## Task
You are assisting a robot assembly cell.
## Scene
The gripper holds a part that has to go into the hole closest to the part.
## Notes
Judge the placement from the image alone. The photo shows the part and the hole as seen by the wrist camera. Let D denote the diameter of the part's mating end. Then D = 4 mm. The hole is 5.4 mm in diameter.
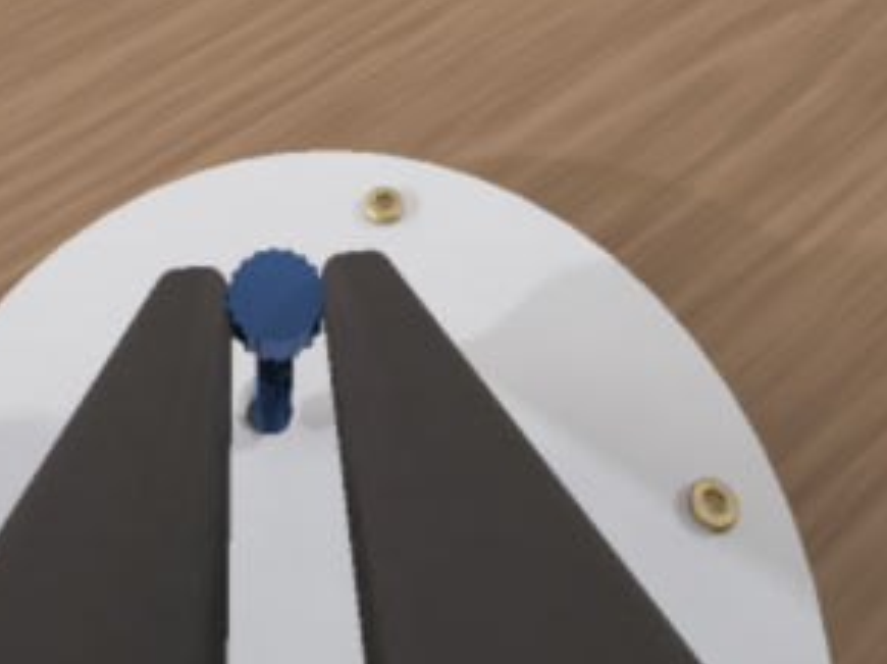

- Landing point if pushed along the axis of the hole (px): (274, 426)
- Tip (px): (273, 416)
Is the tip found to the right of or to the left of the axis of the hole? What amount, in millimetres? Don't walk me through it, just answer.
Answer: 0 mm
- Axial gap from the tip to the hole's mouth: 2 mm
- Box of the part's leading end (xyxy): [255, 397, 292, 435]
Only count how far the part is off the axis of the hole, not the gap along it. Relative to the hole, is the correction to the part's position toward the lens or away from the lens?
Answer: Away from the lens
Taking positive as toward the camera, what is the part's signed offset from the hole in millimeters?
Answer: +2 mm
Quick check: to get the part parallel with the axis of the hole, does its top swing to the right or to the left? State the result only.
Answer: Left
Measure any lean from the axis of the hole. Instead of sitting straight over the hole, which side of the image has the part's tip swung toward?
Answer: Left
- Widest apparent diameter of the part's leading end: 39 px
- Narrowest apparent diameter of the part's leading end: 37 px
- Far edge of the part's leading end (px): (271, 397)
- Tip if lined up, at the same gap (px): (267, 395)
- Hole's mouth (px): (268, 405)
